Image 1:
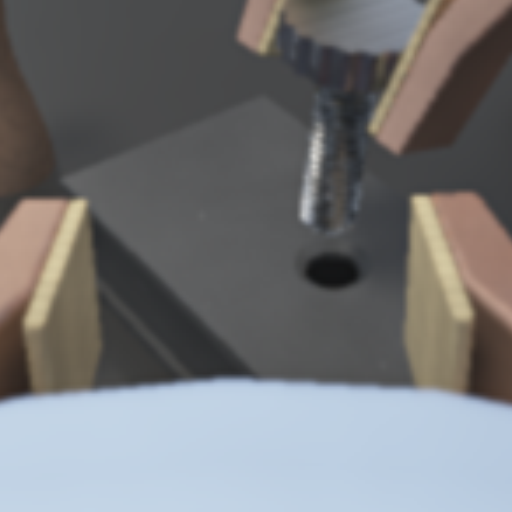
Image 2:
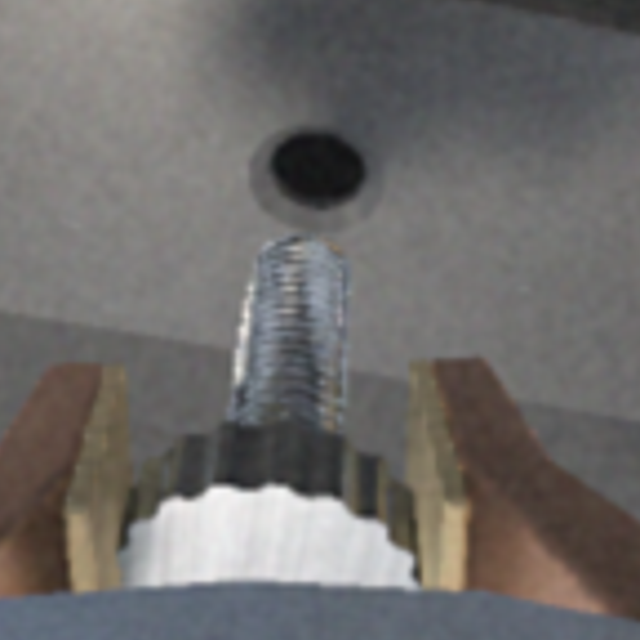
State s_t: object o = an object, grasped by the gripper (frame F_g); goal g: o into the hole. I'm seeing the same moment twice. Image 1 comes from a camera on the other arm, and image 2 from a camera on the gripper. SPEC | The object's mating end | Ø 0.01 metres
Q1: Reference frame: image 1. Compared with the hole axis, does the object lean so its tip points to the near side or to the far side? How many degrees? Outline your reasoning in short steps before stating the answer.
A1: If it were straight, the object would be seen about 51° from end-on
It's seen about 52° from end-on
Its back end leans 52 - 51 = 1° to the far side, so its tip points to the near side
Answer: 1° to the near side
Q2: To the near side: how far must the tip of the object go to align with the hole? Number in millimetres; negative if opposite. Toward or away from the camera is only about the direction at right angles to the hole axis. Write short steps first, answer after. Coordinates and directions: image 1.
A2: Image 1: tip at (327, 218), hole at (332, 263)
Image 2: tip at (302, 269), hole at (315, 180)
Let g be the gap along the axis, d the offset away from image 1's camera, and s the offset to the right in image 1
s ≈ -1.2 mm
In image 1 it looks 8.2 mm out along the axis: 0.75 g + 0.66 d = 8.2
In image 2 it looks 8.9 mm out along the axis: 0.62 g - 0.51 d - 0.6 s = 8.9
Solving: g = 12.1 mm, d = -1.3 mm
Answer: -1.3
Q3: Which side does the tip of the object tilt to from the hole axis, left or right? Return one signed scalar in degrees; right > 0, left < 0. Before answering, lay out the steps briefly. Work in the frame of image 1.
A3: Tip at (327, 218)
30 mm back along its center line: (349, 71)
If it were straight, that would be at (333, 72)
The difference has a component of 15.9 px right
At about 6.25 px/mm, that's 15.9 / 6.25 = 2.5 mm
Its back end leans asin(2.5 / 30) = 5° that way, so its tip points left
Answer: -5
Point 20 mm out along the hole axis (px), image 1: (336, 178)
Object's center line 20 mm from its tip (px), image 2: (286, 409)
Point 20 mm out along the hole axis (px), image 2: (292, 310)
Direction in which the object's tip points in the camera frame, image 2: [0.06, -0.71, 0.70]
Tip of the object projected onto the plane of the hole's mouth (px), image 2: (316, 194)
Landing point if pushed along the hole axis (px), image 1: (325, 268)
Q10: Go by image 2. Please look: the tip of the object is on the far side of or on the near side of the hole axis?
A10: Far side
